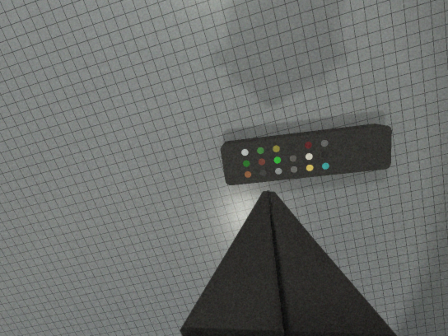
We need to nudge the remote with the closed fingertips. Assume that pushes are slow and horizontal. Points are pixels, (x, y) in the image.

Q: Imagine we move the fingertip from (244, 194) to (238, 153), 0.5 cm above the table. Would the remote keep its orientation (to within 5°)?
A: No.

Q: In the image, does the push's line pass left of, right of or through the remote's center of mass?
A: Left of it

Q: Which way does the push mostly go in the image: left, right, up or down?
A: up
